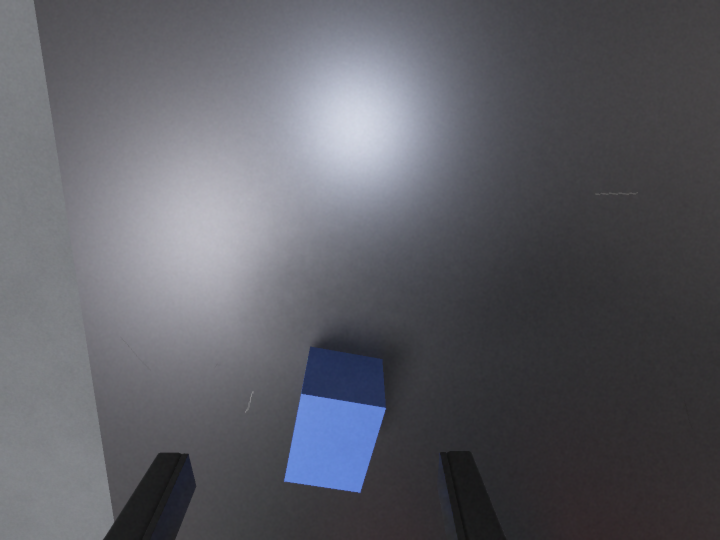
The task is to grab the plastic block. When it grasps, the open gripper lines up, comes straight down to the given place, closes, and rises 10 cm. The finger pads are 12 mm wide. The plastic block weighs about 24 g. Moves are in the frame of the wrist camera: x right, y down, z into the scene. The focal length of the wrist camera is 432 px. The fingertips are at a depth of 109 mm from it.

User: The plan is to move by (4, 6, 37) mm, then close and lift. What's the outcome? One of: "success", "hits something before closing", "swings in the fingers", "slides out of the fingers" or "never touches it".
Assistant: success

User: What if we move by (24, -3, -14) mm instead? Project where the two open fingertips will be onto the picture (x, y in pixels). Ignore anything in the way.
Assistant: (279, 484) and (559, 483)
